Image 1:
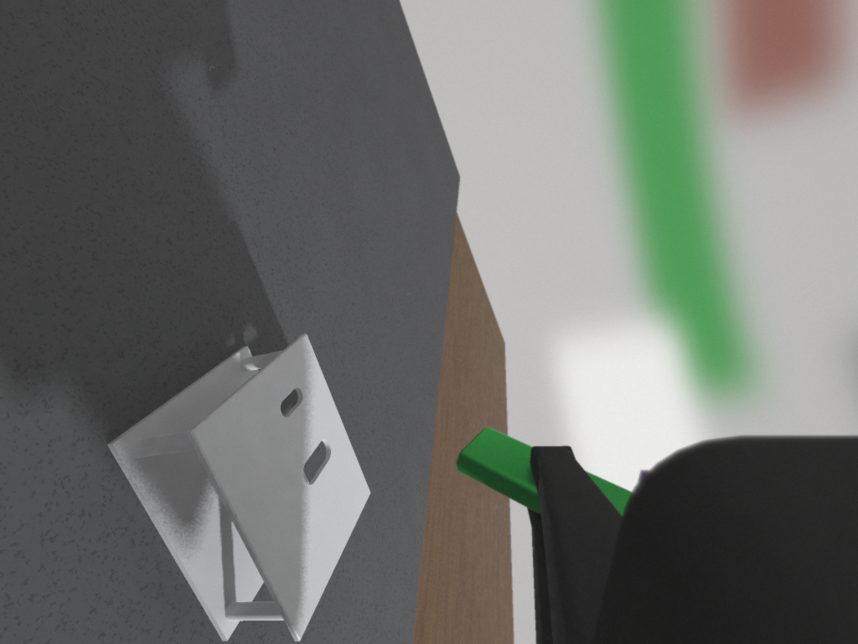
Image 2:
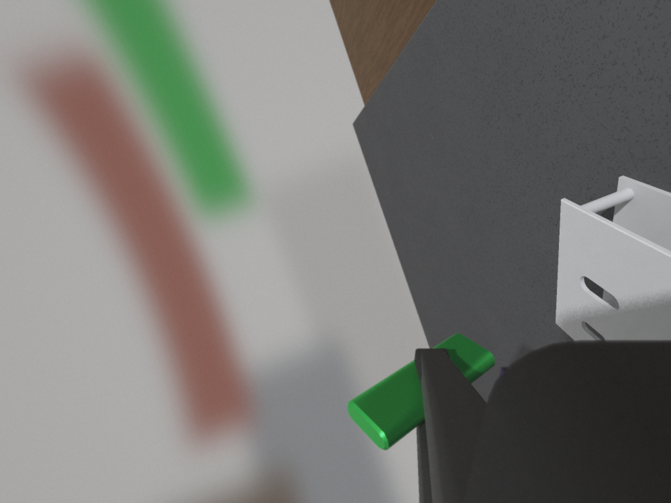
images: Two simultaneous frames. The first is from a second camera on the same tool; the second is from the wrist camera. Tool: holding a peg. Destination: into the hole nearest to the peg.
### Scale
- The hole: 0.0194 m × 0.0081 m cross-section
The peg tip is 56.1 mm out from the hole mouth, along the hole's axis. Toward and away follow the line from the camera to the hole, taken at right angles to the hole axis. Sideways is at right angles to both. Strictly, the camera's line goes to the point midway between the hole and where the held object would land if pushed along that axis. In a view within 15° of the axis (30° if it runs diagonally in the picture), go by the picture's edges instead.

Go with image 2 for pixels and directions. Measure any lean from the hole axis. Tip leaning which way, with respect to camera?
Away from the camera.
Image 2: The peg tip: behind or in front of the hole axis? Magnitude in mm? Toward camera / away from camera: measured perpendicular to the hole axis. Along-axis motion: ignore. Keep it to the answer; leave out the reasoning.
In front, 1.5 mm
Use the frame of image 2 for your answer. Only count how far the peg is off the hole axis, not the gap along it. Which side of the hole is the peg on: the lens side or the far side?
the lens side
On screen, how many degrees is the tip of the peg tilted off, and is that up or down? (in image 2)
9°, up
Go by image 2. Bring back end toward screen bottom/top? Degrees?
Toward screen top, 9°
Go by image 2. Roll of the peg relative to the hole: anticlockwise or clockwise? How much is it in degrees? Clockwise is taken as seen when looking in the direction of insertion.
0 degrees
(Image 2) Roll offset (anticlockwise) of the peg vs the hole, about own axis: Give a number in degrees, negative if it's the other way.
0
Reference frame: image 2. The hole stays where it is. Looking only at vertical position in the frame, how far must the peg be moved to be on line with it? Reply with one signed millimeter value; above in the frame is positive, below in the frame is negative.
+2.2 mm
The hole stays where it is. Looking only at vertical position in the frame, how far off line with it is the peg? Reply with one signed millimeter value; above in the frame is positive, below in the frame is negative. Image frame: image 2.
-2.2 mm
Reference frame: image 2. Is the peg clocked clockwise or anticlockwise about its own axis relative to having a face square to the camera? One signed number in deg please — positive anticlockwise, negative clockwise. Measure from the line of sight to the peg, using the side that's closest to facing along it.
30
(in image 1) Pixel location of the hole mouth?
(317, 461)
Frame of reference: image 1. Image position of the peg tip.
(472, 447)
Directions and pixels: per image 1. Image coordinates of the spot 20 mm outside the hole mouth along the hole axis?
(369, 455)
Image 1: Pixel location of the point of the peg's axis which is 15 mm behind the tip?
(515, 468)
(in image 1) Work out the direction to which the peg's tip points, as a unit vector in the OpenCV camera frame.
[-0.80, -0.26, 0.54]
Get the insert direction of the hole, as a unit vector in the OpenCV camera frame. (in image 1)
[-0.94, 0.19, 0.29]
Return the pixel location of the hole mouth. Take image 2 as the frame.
(598, 293)
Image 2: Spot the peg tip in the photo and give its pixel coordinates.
(474, 348)
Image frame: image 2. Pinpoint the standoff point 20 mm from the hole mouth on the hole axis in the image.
(553, 311)
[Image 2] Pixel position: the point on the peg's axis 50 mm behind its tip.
(381, 414)
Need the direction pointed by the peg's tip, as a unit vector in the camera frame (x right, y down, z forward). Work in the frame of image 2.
[0.79, -0.27, 0.55]
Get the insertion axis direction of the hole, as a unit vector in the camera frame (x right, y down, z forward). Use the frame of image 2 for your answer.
[0.93, -0.35, 0.04]
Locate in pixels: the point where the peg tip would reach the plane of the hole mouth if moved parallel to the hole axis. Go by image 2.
(603, 297)
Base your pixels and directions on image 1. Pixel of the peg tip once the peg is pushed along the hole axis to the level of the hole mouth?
(314, 465)
